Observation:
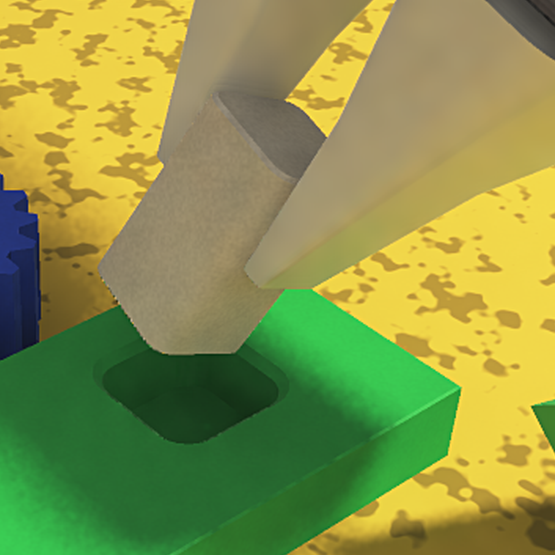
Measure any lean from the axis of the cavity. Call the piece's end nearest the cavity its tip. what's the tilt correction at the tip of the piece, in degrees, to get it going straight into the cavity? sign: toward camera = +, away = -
-3°
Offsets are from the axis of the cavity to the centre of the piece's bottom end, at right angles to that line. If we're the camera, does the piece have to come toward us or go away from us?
toward us
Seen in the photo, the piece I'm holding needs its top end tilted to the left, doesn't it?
Yes
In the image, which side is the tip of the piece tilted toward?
Left
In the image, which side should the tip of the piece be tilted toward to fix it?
Right
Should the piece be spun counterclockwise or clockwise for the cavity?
Counterclockwise
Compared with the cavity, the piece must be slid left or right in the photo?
Right
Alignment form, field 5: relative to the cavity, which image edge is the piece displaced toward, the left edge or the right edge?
Left edge
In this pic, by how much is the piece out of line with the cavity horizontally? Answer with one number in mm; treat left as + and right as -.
+4.7 mm
